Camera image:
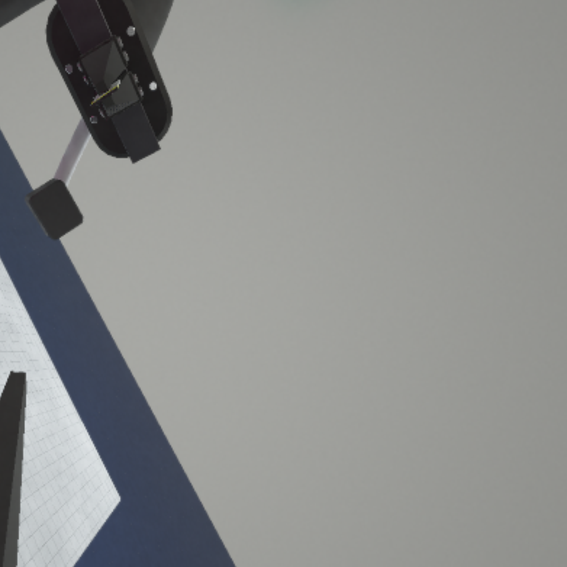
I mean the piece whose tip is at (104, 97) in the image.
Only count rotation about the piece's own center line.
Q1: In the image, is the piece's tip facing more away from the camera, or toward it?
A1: toward

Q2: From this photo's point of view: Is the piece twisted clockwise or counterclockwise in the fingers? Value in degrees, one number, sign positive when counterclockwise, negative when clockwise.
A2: 4.5
